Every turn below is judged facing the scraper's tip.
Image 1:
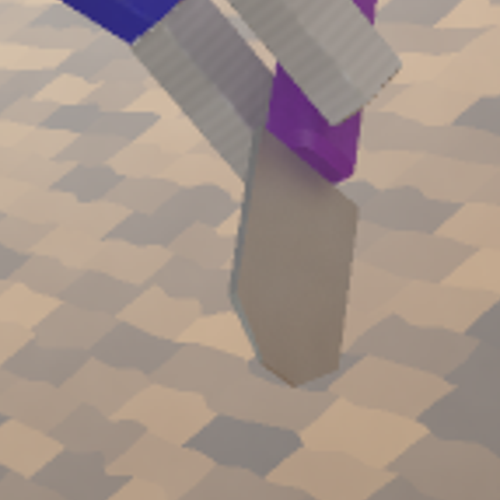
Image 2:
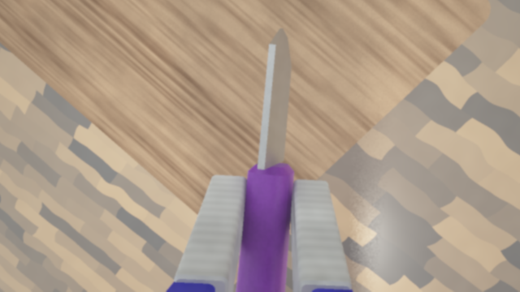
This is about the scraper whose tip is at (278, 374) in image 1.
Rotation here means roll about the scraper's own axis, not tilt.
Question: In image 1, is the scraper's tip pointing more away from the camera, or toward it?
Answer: toward

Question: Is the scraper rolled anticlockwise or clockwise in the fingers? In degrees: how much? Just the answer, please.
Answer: clockwise, 13 deg

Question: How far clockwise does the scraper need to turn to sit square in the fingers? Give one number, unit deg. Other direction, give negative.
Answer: -13
